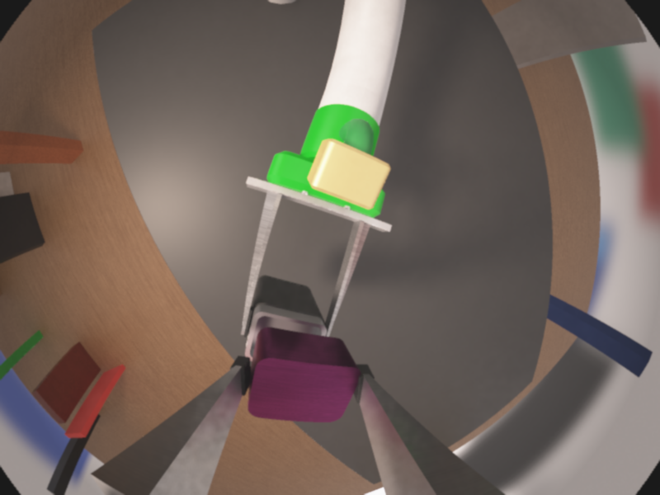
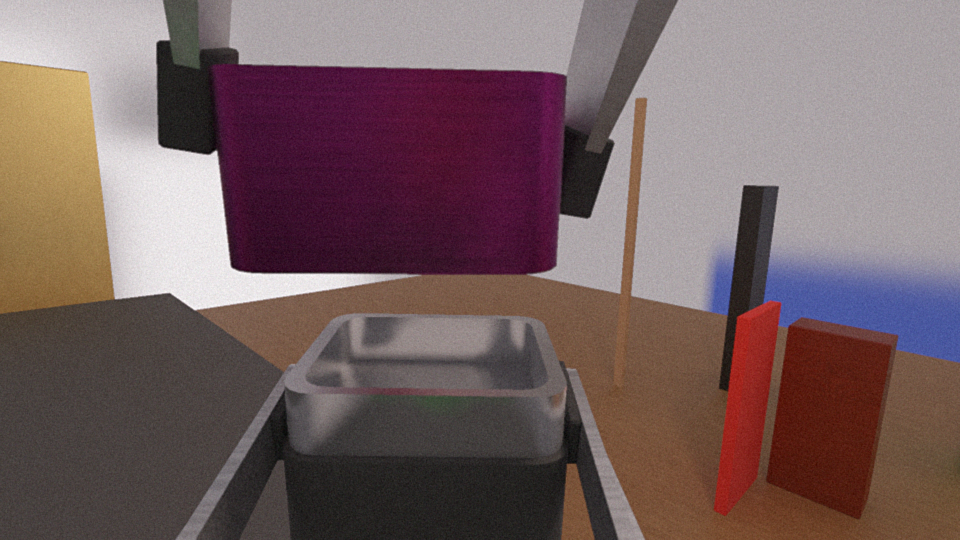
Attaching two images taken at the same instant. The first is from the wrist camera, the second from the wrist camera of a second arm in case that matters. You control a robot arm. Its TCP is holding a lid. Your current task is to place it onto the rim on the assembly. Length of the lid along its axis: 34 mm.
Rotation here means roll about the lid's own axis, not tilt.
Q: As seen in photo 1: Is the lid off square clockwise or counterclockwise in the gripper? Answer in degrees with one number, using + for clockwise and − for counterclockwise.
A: 12

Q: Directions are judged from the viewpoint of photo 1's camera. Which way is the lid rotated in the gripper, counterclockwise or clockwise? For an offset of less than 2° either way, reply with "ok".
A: clockwise
